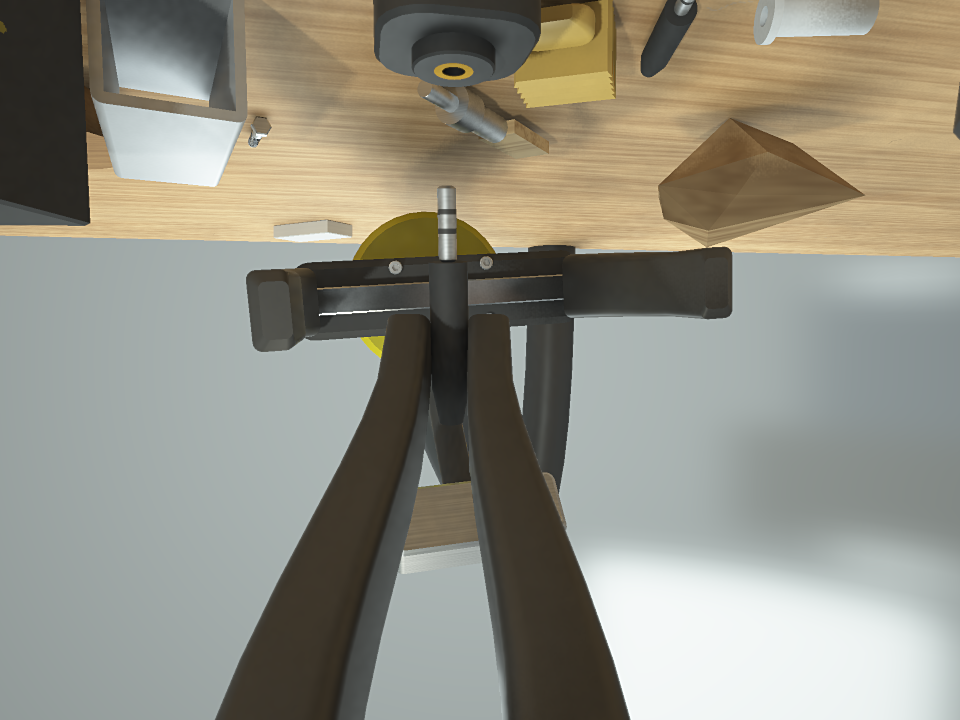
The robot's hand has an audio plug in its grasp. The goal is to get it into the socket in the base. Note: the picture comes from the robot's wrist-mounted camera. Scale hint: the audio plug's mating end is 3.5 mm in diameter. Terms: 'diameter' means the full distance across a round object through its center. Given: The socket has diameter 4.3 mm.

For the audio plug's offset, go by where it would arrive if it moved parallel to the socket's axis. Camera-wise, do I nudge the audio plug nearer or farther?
nearer
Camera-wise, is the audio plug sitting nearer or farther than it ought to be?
farther
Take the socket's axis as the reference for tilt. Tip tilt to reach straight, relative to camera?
10° away from the camera.
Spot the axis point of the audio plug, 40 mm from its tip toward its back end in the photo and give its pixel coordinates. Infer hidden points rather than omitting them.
(450, 392)
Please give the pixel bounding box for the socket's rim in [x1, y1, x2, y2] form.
[441, 66, 465, 76]
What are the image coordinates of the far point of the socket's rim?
(453, 76)
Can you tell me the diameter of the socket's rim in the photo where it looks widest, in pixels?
23 px
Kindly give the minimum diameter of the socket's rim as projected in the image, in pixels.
10 px
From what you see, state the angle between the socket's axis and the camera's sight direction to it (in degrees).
68°
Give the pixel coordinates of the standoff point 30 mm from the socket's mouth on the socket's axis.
(454, 238)
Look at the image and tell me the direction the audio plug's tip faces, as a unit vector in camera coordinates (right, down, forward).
[-0.01, -0.97, -0.24]
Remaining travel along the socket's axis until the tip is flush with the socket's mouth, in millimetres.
20.0 mm
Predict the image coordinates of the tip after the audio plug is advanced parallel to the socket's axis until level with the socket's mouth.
(445, 75)
